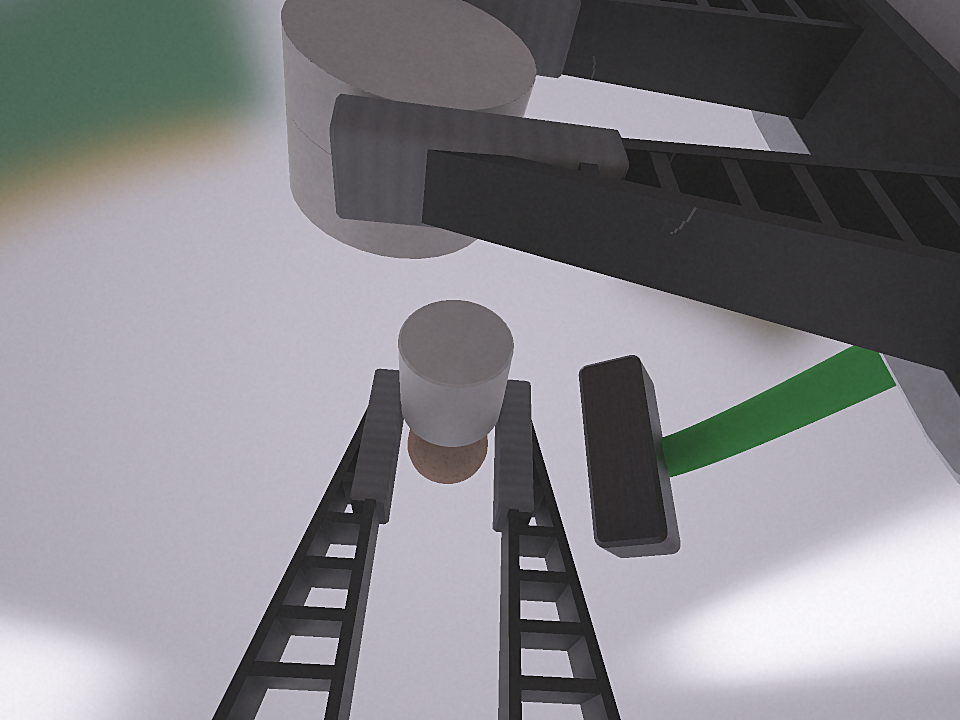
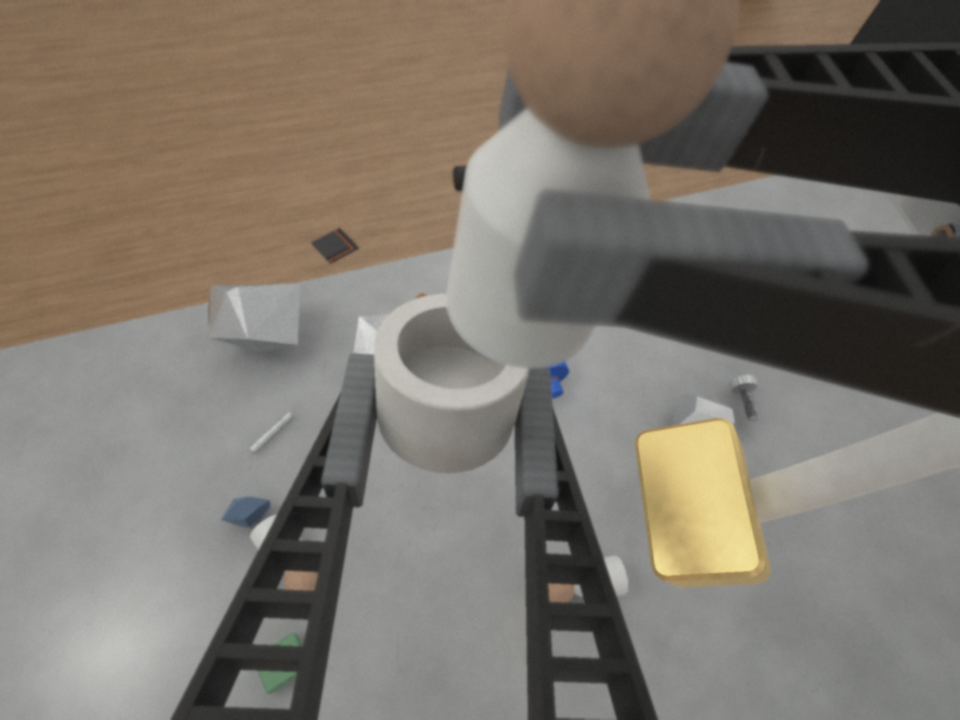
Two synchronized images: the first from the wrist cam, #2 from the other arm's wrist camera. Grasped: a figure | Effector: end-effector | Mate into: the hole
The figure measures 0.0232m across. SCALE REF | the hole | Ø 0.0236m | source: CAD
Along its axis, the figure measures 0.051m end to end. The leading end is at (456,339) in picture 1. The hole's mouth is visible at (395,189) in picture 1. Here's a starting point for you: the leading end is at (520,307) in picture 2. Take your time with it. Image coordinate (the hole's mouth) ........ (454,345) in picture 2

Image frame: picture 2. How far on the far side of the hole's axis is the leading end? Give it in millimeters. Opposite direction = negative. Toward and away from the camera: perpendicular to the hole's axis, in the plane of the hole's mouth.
-14
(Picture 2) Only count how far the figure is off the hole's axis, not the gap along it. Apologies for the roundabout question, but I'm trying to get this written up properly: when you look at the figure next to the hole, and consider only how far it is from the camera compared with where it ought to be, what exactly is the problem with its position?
It's too close to the camera
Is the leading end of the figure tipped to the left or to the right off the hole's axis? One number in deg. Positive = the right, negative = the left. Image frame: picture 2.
-3
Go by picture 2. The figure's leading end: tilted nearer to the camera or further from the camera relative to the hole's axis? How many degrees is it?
further, 8°
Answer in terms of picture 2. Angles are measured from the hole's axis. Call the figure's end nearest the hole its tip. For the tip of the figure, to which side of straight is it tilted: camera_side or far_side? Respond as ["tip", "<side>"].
["tip", "far_side"]
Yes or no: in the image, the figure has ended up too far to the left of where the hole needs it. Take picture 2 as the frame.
No
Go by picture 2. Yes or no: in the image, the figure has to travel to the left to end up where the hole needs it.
Yes
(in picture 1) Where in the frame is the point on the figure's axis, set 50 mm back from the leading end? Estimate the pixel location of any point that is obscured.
(446,459)
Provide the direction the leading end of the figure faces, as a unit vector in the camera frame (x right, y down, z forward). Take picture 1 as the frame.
[0.10, -0.62, -0.78]
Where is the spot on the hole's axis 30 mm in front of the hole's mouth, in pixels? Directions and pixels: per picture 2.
(468,222)
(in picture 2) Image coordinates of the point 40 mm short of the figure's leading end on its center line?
(612,40)
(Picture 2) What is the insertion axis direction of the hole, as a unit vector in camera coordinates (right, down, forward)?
[-0.12, 0.66, 0.74]
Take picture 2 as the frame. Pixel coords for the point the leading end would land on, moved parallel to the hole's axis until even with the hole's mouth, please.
(497,408)
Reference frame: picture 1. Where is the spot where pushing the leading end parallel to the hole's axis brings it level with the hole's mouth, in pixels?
(488,241)
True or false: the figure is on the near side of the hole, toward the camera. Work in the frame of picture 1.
True
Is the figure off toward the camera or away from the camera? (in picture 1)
toward the camera
